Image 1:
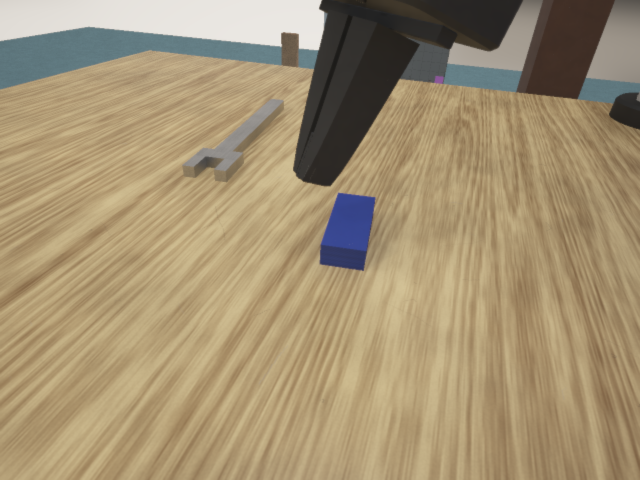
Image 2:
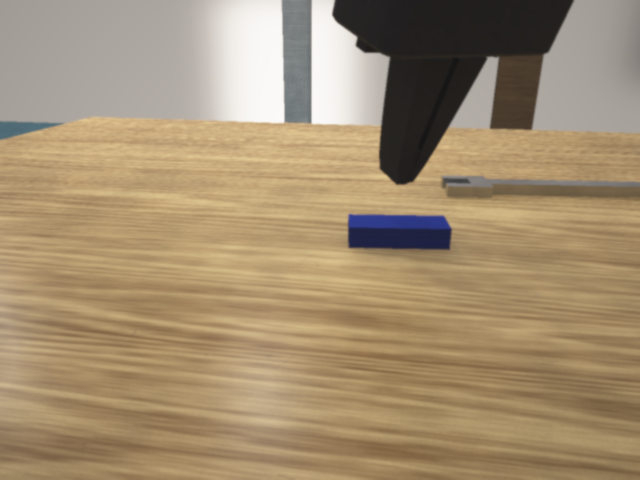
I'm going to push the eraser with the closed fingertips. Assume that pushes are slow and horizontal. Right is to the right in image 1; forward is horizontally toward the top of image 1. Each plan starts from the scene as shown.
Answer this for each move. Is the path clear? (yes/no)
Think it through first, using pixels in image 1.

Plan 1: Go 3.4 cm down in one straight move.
Path of the gripper's tip: [310, 180] to [309, 232]
Height above the table: 3.3 cm to 0.0 cm
After 2.0 cm, a finger hits the eraser at [330, 216].
Answer: no

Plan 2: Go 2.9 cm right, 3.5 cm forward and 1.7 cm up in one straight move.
Path of the gripper's tip: [310, 180] to [361, 129]
Height above the table: 3.3 cm to 5.0 cm
Nothing is in the way.
Answer: yes

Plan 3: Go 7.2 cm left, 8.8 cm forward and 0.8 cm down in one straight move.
Path of the gripper's tip: [310, 180] to [212, 132]
Height above the table: 3.3 cm to 2.5 cm
Nothing is in the way.
Answer: yes
